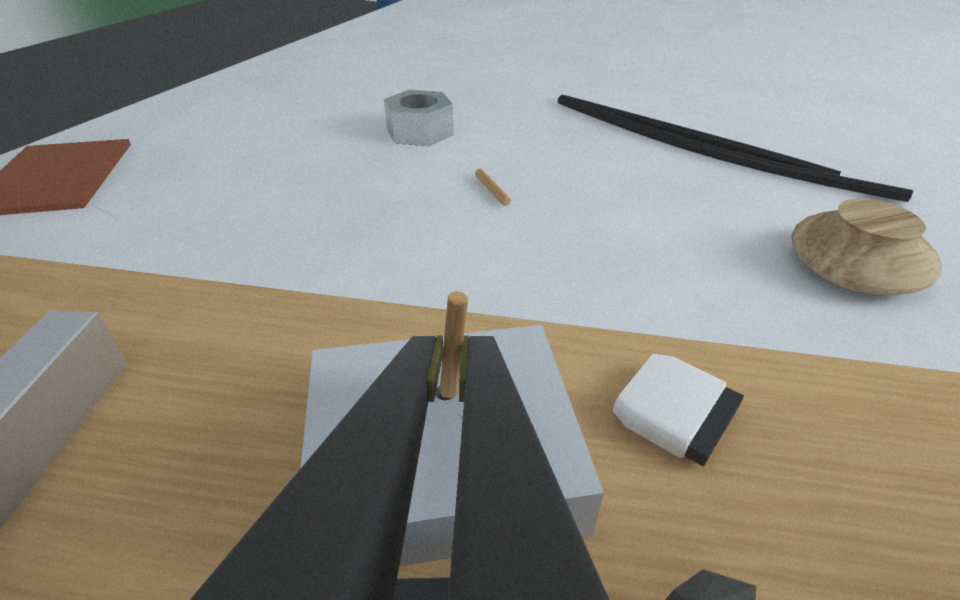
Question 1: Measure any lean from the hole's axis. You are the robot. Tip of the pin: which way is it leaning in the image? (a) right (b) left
b

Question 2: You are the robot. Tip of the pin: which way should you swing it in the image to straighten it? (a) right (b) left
a

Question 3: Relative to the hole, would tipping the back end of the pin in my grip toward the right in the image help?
No

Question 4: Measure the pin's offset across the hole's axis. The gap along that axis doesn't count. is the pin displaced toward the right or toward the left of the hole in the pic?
toward the right

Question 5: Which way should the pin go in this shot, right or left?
It should go left.

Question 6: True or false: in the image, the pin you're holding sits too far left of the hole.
False
